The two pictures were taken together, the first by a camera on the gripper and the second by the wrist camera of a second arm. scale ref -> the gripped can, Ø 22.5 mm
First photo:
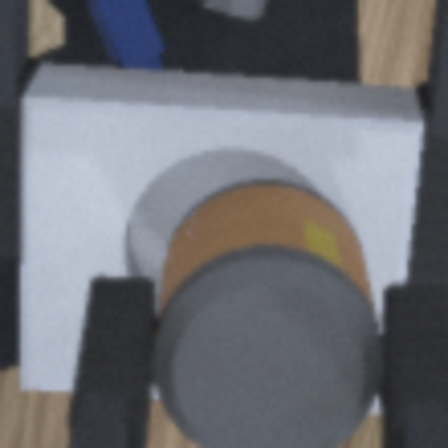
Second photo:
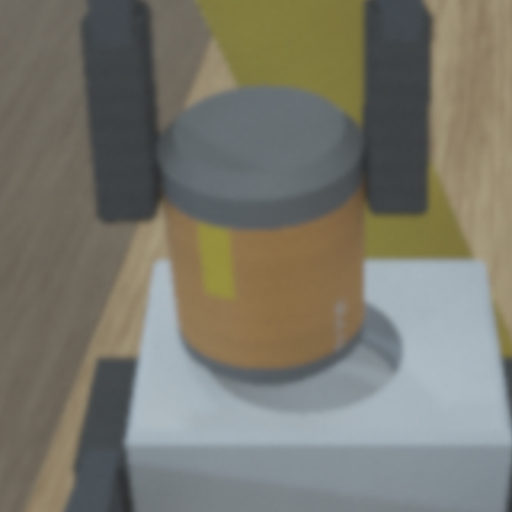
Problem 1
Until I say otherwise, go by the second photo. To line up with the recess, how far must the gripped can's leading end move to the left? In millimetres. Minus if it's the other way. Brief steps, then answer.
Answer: Leading end at [272, 336], recess at [303, 347]
Gap along the axis ≈ 0.4 mm
Pushed straight in, it lands at [272, 338]
Its miss has a component of 30.8 px to the left
Scale that way ≈ 8.26 px/mm
Offset = 30.8 / 8.26 = 3.7 mm
Answer: -3.7
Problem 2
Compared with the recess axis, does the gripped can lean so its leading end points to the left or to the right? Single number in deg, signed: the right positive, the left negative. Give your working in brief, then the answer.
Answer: Leading end at [272, 336]
20 mm back along its center line: [263, 195]
If it were straight, that would be at [268, 195]
The difference has a component of 5.0 px to the left
At about 8.99 px/mm, that's 5.0 / 8.99 = 0.6 mm
Its tail end leans asin(0.6 / 20) = 2° that way, so its leading end points to the right
Answer: 2
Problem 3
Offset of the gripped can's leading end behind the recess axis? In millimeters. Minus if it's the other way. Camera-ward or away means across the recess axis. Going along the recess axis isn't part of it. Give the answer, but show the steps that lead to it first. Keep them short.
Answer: The second photo: leading end at [272, 336], recess at [303, 347]
The first photo: leading end at [264, 269], recess at [231, 252]
Let g be the gap along the axis, d the offset away from the second photo's camera, and s the offset to the right in the second photo
s ≈ -3.7 mm
In the second photo it looks 1.4 mm out along the axis: 0.78 g + 0.63 d + 0.01 s = 1.4
In the first photo it looks 1.6 mm out along the axis: 0.34 g + 0.94 d + 0.05 s = 1.6
Solving: g = 0.4 mm, d = 1.7 mm
Answer: 1.7
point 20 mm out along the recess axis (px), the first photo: [225, 320]
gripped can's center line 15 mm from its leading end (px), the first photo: [266, 320]
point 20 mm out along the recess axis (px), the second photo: [302, 206]
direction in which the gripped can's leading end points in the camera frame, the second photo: [0.03, 0.74, 0.67]
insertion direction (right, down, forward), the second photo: [0.00, 0.75, 0.67]
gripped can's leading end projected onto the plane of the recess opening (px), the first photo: [264, 268]
